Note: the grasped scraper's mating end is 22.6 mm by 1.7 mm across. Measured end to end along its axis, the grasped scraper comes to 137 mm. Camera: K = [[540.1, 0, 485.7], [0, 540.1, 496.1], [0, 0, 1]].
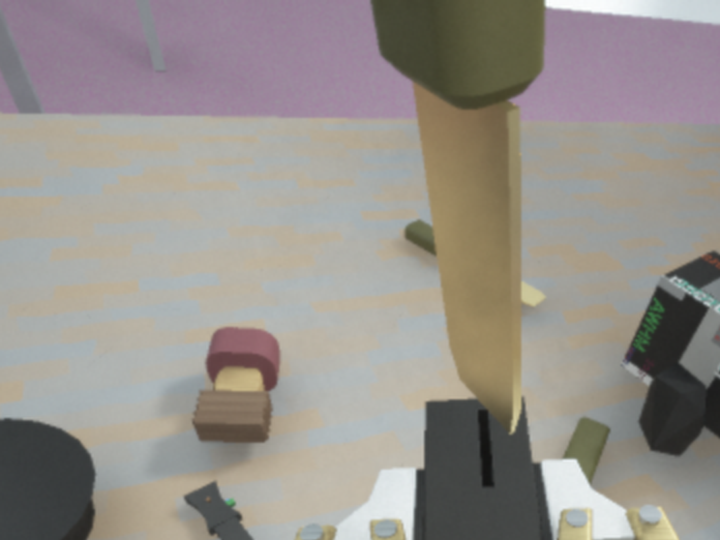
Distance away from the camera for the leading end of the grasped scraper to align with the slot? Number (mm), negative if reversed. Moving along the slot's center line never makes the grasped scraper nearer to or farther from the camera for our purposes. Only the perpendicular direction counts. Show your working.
Tip at (485, 405), slot at (485, 446)
Gap along the axis ≈ 16.0 mm
Pushed straight in, it lands at (487, 454)
Its miss has a component of 8.6 px closer to the camera
Scale that way ≈ 3.32 px/mm
Offset = 8.6 / 3.32 = 2.6 mm
Answer: 2.6
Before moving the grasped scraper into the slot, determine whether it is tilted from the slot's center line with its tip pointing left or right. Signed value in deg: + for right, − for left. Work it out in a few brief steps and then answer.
Tip at (485, 405)
50 mm back along its center line: (464, 134)
If it were straight, that would be at (476, 129)
The difference has a component of 12.4 px left
At about 7.74 px/mm, that's 12.4 / 7.74 = 1.6 mm
Its rear end leans asin(1.6 / 50) = 2° that way, so its tip points right
Answer: 2
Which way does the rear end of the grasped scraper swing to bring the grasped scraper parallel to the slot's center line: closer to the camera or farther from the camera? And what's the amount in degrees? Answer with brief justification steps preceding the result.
Tip at (485, 405)
50 mm back along its center line: (464, 134)
If it were straight, that would be at (476, 129)
The difference has a component of 4.1 px closer to the camera
At about 3.31 px/mm, that's 4.1 / 3.31 = 1.2 mm
Its rear end leans asin(1.2 / 50) = 1° that way, so its tip points farther from the camera
Answer: 1° farther
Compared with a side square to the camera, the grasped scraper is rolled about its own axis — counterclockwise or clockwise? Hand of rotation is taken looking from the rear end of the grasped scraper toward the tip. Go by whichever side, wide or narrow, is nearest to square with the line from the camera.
counterclockwise
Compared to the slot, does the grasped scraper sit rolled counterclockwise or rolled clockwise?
counterclockwise
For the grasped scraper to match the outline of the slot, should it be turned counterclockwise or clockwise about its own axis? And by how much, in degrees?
30° clockwise
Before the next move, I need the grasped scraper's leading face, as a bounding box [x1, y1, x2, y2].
[459, 377, 513, 434]
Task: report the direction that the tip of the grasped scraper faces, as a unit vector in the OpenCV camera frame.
[0.05, 0.55, 0.83]
